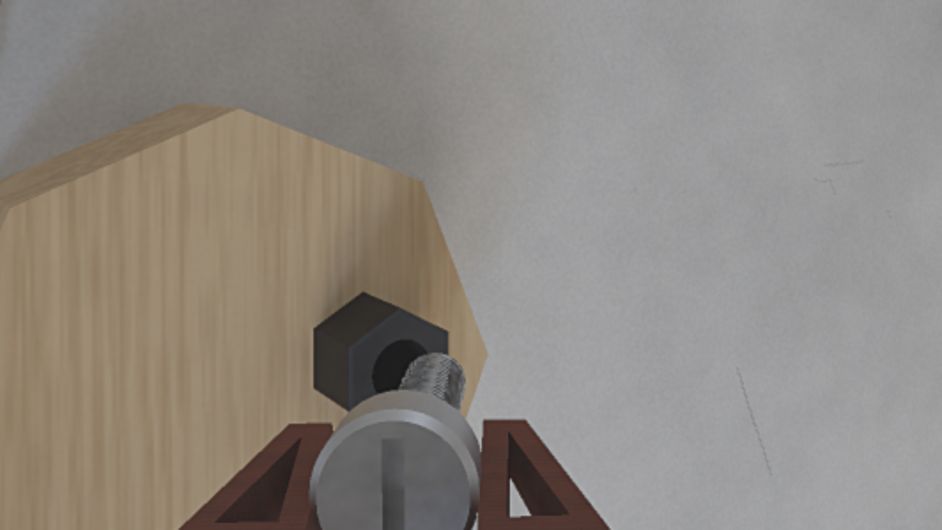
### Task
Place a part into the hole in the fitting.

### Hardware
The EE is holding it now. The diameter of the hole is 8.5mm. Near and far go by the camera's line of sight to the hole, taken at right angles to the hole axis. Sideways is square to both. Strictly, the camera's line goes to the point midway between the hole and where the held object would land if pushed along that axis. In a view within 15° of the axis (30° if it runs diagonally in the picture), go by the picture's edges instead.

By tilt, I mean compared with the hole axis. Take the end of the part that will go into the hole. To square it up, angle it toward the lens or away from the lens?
Toward the lens
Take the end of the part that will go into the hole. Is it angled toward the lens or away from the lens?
Away from the lens
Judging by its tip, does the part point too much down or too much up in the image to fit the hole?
up
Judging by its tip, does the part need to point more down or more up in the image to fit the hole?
down
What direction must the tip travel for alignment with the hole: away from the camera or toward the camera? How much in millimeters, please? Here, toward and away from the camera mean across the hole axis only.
0 mm
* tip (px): (435, 383)
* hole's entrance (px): (401, 371)
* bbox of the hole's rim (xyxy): [372, 339, 430, 403]
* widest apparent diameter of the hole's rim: 67 px
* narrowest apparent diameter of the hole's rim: 55 px
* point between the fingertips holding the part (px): (409, 443)
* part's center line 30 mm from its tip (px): (406, 461)
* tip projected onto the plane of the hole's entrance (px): (406, 368)
